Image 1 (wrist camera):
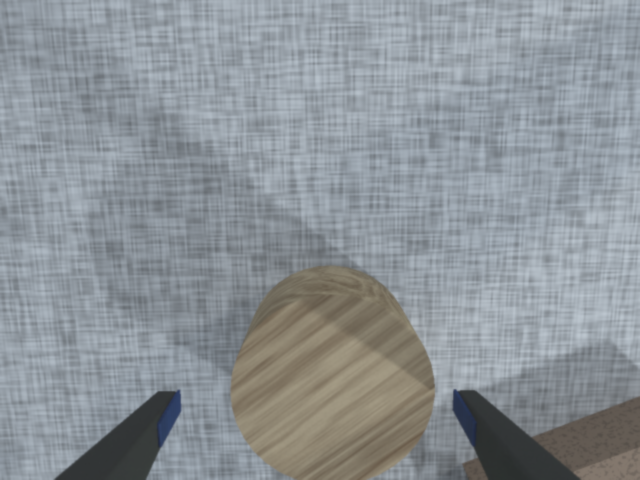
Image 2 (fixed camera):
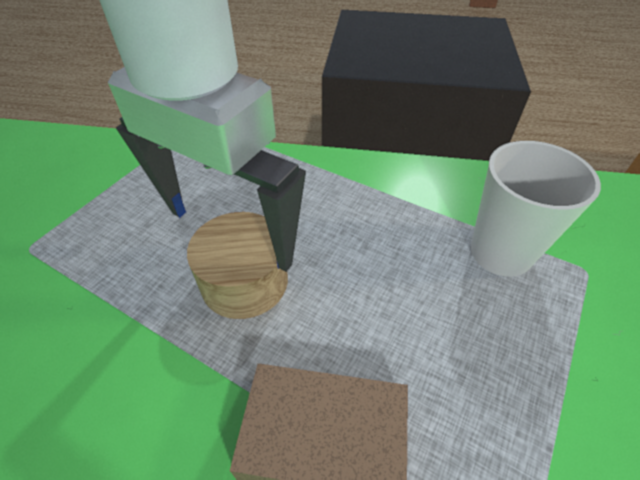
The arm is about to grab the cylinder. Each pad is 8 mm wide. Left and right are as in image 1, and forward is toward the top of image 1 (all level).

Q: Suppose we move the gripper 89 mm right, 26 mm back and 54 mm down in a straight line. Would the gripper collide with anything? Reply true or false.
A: true
